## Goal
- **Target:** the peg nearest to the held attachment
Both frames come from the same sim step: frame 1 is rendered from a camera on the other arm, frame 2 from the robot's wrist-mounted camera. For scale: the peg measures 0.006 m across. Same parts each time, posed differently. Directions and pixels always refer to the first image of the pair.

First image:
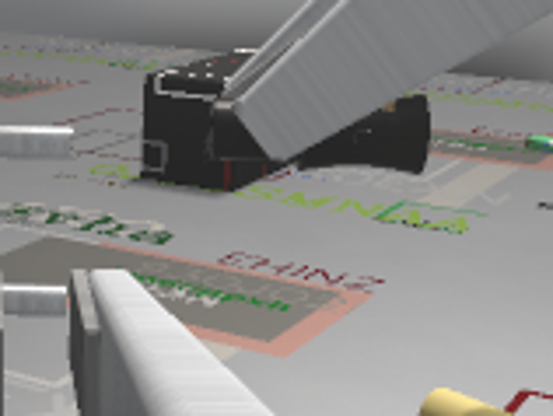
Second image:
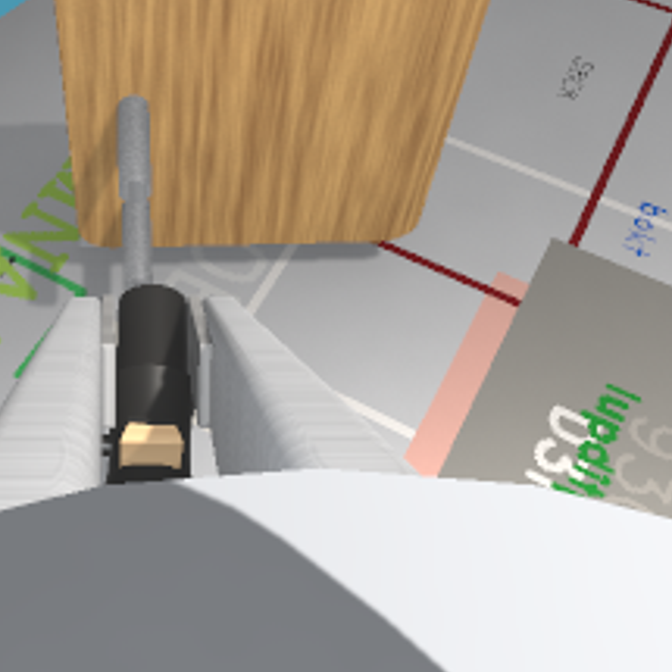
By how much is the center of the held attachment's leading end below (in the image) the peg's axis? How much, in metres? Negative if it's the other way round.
-0.003

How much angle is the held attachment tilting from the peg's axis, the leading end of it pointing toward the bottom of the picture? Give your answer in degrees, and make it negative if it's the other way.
0

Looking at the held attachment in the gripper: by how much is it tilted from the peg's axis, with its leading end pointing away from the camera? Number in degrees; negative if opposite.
+2
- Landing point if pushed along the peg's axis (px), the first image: [71, 126]
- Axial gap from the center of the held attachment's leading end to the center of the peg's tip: 0.025 m

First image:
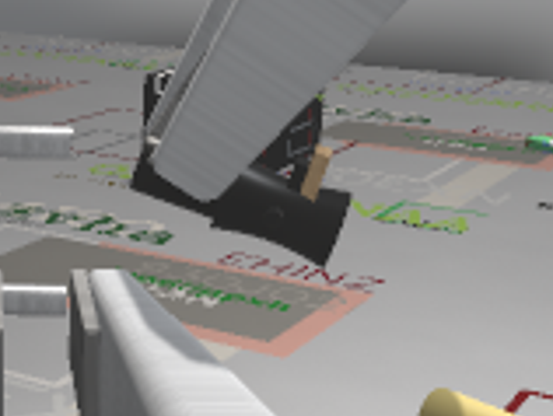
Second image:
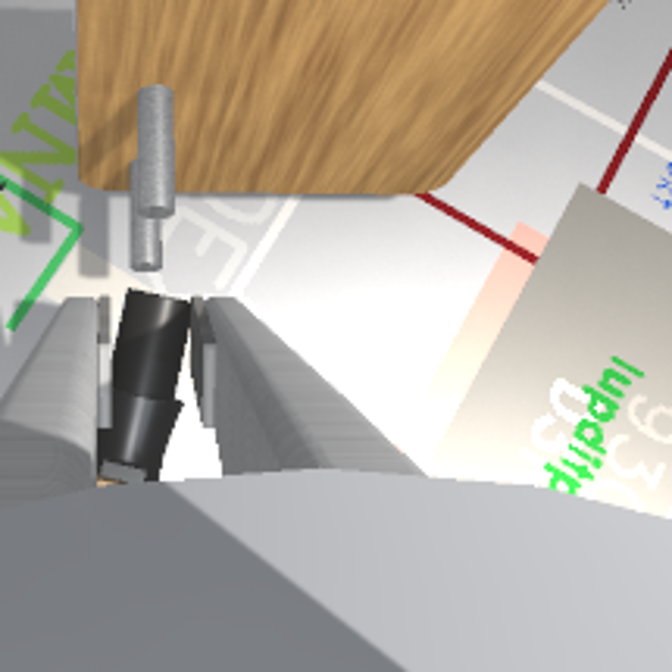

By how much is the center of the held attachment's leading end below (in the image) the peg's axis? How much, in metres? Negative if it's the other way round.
+0.003

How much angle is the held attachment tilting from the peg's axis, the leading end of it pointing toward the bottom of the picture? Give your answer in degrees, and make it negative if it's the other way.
-18

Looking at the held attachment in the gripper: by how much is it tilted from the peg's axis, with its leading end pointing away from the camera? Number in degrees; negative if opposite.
+9
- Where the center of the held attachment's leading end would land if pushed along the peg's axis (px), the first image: [70, 159]
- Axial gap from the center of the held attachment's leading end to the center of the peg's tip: 0.013 m

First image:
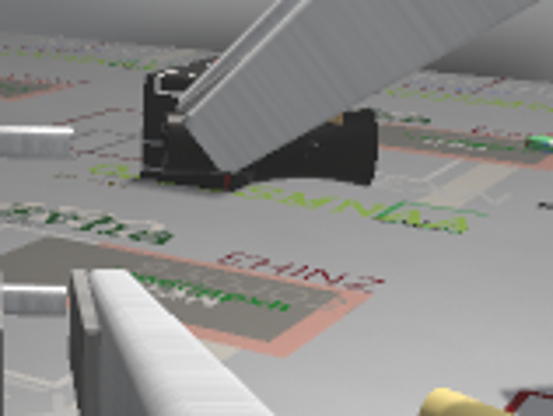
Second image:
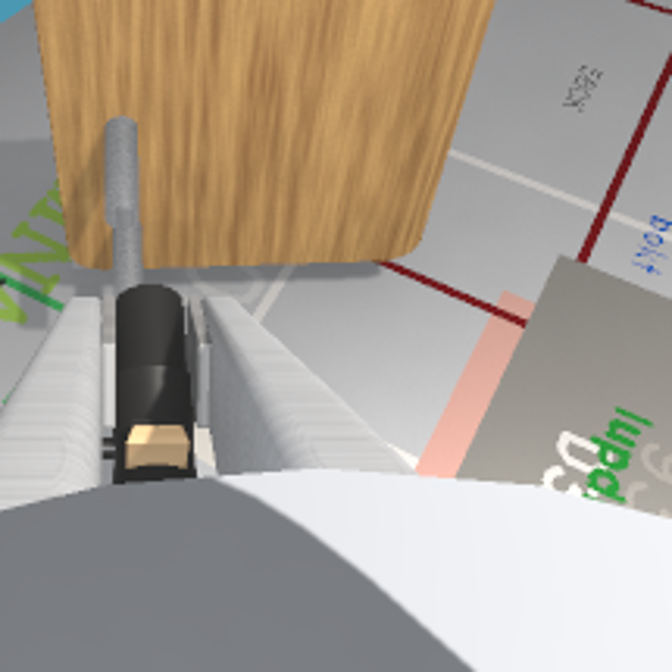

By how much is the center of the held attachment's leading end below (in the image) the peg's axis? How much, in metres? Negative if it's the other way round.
-0.001

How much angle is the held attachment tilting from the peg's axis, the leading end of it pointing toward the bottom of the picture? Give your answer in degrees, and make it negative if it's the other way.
0

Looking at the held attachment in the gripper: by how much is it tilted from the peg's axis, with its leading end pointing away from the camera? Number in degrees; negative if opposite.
0
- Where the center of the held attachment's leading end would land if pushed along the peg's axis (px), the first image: [70, 140]
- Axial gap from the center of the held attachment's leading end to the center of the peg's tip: 0.017 m
